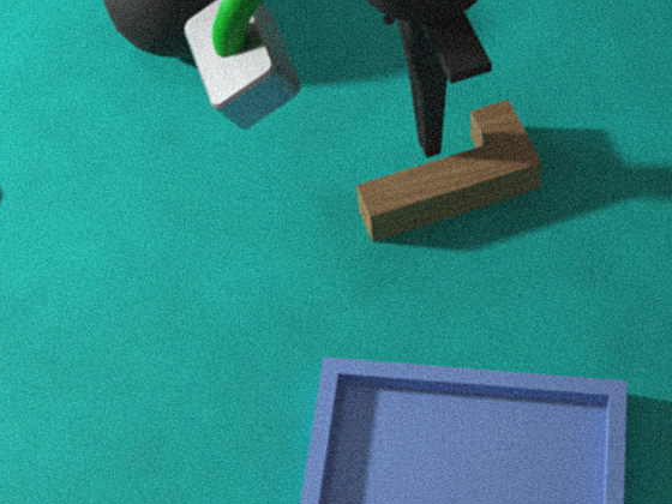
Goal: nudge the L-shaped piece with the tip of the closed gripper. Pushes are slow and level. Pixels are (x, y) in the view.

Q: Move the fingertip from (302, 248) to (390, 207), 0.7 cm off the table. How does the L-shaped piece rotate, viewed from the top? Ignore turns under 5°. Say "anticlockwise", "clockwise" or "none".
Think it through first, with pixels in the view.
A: In the view, it goes mostly right.
The center of mass is at (459, 176).
The push's line passes through the center of mass.
Pushing right, through the center of mass, slides it with almost no turn.
Answer: none
